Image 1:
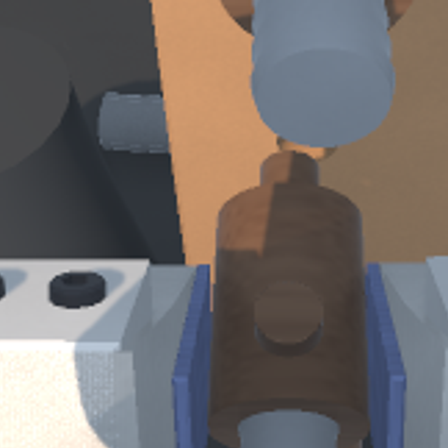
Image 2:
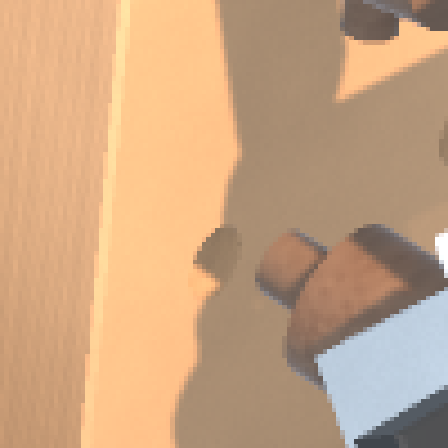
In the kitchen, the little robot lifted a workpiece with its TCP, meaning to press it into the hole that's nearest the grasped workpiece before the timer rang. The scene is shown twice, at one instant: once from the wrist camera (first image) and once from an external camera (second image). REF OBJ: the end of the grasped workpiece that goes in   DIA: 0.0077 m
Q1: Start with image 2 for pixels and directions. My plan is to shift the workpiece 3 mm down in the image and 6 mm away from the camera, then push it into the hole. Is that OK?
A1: No. Swing the workpiece's tail end 6° up in the image and 3° towards the camera, pivoting on its tip. Then make that move, and push it straight in.
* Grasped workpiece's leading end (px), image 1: (289, 167)
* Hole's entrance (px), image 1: (308, 141)
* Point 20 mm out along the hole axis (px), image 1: (311, 254)
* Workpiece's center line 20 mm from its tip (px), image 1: (289, 304)
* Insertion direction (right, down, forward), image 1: [0.01, -0.73, 0.68]
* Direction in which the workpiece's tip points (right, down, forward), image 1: [0.02, -0.81, 0.59]
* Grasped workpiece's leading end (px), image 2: (278, 260)
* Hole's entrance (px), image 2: (215, 263)
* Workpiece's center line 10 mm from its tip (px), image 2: (350, 306)
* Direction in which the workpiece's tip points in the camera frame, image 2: [-0.70, -0.47, 0.54]
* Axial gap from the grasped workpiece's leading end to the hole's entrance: 10 mm
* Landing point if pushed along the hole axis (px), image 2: (204, 224)
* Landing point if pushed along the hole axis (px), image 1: (289, 111)

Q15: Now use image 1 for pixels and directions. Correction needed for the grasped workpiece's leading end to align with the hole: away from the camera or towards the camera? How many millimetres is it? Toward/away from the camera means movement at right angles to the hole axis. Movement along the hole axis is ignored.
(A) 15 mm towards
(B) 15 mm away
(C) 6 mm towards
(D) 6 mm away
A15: D

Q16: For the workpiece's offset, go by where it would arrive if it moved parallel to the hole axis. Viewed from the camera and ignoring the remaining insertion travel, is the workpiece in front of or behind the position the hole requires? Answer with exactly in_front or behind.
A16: in_front

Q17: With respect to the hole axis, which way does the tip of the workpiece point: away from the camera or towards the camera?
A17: Towards

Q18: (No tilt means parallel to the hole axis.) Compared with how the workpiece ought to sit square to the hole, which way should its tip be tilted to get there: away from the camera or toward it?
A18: Away from the camera
